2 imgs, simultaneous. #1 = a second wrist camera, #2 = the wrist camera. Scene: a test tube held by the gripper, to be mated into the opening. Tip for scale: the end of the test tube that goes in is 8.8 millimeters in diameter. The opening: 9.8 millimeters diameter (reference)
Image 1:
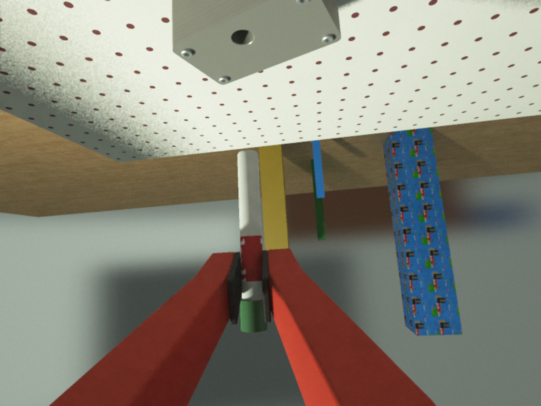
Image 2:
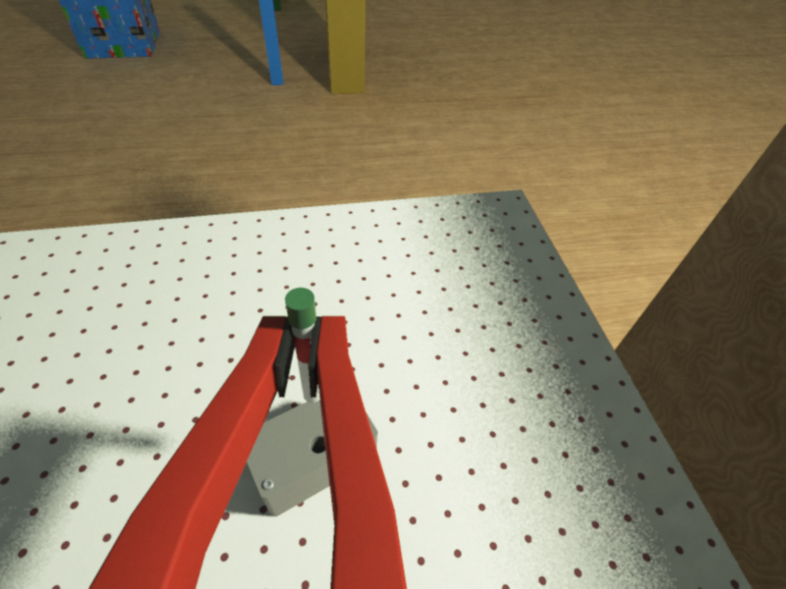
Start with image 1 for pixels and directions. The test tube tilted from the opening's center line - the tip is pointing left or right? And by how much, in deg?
0.9° right
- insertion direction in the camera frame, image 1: [-0.06, -0.98, 0.16]
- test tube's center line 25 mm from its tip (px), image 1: (250, 211)
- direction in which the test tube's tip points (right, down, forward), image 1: [-0.05, -0.99, 0.15]
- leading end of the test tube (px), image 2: (312, 395)
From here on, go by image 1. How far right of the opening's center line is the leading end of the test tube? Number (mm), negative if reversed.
-0.6
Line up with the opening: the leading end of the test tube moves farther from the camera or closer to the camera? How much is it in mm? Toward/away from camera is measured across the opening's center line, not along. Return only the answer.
2.9 mm closer
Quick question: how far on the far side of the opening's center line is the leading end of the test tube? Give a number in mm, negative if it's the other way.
2.9
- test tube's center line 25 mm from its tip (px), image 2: (308, 367)
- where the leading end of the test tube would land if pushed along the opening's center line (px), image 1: (241, 42)
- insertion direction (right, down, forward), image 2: [-0.05, 0.64, 0.77]
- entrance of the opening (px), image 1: (242, 37)
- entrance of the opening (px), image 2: (318, 444)
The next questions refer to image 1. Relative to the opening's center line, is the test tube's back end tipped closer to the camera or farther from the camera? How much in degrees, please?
0.7° farther
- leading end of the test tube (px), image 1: (247, 153)
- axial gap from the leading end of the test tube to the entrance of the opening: 52.1 mm
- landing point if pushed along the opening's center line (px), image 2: (320, 439)
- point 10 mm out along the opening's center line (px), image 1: (243, 58)
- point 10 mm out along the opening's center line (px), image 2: (317, 437)
